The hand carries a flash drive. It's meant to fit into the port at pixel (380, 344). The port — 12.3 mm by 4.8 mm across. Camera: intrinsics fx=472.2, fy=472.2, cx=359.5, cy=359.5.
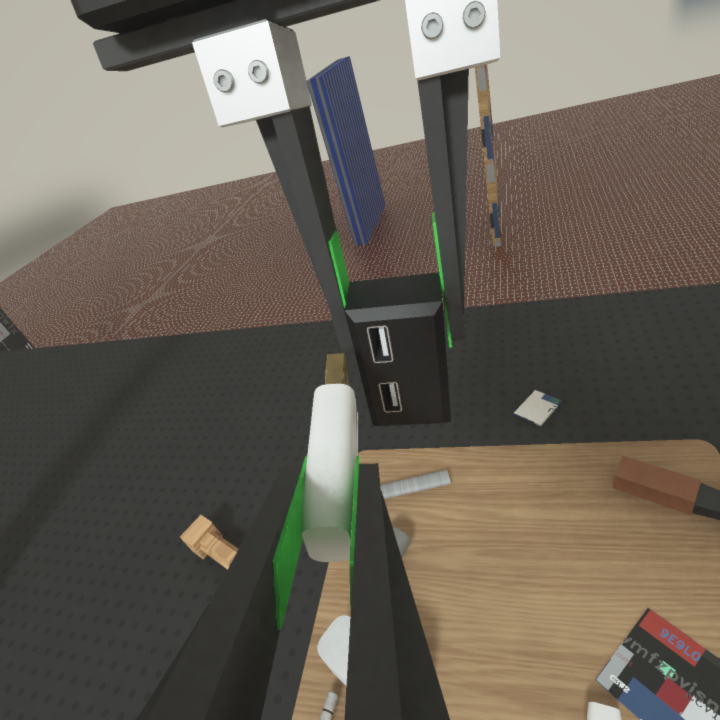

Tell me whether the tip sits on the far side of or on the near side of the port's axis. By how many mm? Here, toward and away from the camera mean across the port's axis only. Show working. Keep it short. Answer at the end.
Tip at (338, 370), port at (380, 344)
Gap along the axis ≈ 9.4 mm
Pushed straight in, it lands at (342, 346)
Its miss has a component of 5.9 px to the far side
Scale that way ≈ 2.73 px/mm
Offset = 5.9 / 2.73 = 2.2 mm
So: Far side, 2.2 mm

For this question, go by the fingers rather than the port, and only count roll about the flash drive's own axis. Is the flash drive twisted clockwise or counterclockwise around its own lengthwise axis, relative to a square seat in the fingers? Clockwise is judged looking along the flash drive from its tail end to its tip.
Counterclockwise

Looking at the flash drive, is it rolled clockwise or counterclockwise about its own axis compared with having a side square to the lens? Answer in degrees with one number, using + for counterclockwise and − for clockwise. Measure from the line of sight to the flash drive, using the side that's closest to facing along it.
9

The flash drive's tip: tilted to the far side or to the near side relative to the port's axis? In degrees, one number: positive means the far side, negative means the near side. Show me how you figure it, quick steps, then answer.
If it were straight, the flash drive would be seen about 45° from end-on
It's seen about 44° from end-on
Its tail end leans 45 - 44 = 1° to the near side, so its tip points to the far side
So: 1

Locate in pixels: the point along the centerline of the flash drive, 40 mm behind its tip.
(330, 509)

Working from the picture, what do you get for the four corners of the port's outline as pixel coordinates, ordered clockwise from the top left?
(368, 328), (386, 326), (392, 360), (375, 361)

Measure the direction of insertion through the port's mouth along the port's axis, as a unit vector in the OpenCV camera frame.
[0.08, -0.68, 0.73]

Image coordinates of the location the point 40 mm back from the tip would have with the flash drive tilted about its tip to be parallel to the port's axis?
(316, 509)
